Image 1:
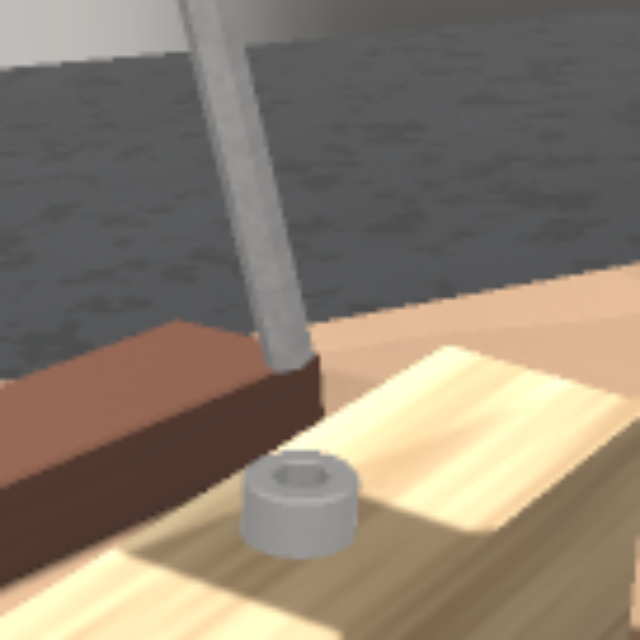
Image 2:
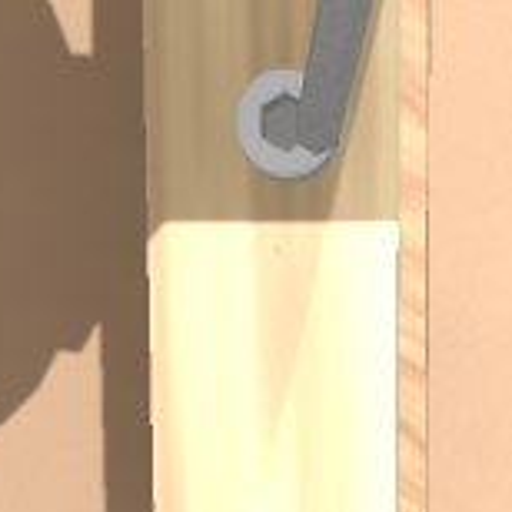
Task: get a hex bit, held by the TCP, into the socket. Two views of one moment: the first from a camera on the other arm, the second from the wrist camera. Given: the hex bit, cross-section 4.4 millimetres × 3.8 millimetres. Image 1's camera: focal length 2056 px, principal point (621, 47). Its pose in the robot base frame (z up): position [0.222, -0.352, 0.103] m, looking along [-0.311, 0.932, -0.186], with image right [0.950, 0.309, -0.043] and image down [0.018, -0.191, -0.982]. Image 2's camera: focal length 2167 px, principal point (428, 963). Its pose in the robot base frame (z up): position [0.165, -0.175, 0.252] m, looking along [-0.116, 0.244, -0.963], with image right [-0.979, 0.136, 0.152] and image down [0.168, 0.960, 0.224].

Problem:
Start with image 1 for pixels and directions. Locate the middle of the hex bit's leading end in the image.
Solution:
(290, 361)
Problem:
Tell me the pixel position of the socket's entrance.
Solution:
(301, 473)
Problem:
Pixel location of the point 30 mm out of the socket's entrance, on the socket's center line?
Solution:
(321, 138)
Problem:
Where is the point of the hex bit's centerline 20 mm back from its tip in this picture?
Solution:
(241, 154)
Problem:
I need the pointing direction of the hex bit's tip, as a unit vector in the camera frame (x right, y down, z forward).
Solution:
[0.14, 0.91, 0.40]
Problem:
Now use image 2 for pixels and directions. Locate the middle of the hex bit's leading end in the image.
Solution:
(316, 133)
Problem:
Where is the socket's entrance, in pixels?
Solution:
(285, 121)
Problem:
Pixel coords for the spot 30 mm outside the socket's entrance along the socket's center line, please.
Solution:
(262, 64)
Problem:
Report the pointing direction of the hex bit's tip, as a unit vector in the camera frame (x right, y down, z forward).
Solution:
[-0.14, 0.02, 0.99]
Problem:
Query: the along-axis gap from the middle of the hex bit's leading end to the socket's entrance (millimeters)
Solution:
8.7
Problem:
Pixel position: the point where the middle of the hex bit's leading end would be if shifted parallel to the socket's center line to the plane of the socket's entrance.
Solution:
(321, 146)
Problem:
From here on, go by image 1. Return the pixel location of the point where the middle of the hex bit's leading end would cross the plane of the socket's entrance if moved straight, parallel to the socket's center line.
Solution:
(284, 453)
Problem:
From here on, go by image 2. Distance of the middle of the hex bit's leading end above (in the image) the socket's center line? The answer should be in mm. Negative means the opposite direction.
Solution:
-2.3
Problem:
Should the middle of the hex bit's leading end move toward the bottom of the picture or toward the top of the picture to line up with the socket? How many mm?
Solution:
2.3 mm up
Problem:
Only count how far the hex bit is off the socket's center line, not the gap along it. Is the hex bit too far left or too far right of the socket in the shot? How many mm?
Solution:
Right, 3.3 mm
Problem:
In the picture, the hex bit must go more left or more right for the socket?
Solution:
More left
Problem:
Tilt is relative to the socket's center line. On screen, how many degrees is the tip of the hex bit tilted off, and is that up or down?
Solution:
14°, down
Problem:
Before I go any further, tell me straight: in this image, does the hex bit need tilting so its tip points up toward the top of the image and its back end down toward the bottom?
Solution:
Yes
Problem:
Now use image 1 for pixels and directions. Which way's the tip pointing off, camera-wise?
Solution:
Away from the camera.
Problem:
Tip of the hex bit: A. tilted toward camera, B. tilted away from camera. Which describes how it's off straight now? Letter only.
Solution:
B
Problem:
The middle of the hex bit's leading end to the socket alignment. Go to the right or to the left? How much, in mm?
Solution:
1.5 mm right
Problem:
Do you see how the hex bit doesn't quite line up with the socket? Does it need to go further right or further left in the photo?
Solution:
It needs to go further right.
